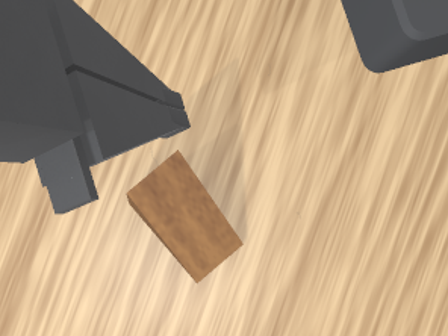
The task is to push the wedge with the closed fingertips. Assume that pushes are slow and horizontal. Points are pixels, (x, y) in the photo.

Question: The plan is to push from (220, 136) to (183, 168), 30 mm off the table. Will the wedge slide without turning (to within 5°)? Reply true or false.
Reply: false
